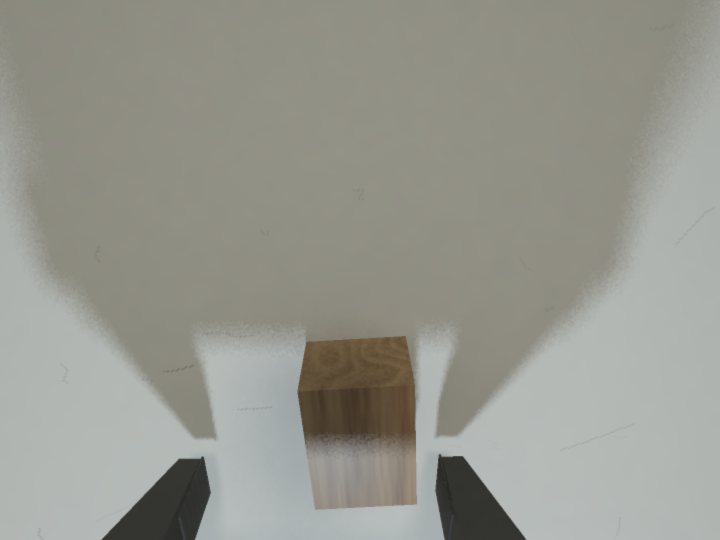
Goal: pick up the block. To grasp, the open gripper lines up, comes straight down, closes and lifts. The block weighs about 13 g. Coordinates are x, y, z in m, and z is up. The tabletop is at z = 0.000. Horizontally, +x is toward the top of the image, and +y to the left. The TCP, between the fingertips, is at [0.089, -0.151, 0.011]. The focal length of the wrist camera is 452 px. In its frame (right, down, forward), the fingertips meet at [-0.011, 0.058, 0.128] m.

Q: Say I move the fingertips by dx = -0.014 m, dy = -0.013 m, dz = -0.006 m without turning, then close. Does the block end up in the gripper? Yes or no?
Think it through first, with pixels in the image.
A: Open fingertips: [262, 490] and [471, 488]
Their height above the table: 0.005 m
Way in: clear.
Between the pads: nothing. They close 0.005 m to the side of it.
Answer: No

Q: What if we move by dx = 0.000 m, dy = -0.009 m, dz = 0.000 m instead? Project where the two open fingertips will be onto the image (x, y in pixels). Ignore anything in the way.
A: [240, 474] and [469, 472]

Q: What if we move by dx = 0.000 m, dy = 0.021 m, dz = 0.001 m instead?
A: [130, 479] and [362, 476]

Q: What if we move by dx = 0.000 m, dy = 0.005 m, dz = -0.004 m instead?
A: [195, 463] and [418, 461]
